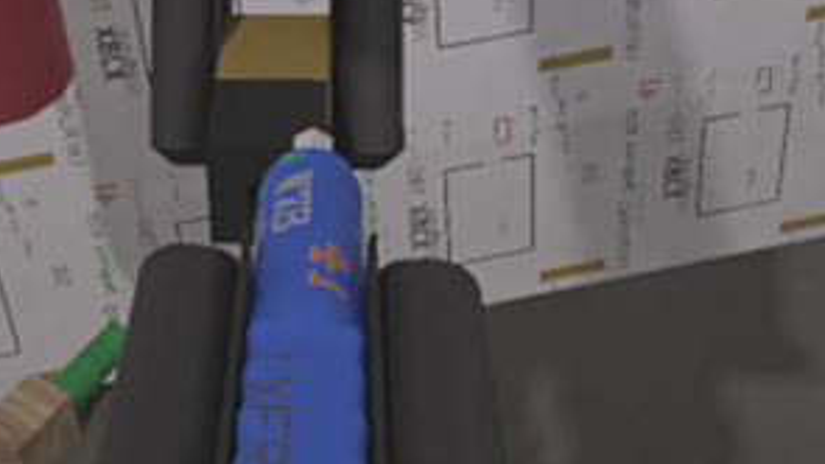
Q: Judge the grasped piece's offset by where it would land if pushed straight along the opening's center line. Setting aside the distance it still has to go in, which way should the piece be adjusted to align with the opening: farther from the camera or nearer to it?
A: Farther

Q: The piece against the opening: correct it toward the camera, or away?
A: away

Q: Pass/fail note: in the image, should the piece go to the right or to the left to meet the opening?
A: To the left

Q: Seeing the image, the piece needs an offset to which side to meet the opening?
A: The left

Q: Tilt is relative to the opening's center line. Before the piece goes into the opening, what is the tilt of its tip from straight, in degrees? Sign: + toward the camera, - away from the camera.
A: -7°

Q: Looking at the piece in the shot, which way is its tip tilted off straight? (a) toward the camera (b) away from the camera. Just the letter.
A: b

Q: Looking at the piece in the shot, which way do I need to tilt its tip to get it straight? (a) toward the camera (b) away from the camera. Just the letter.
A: a
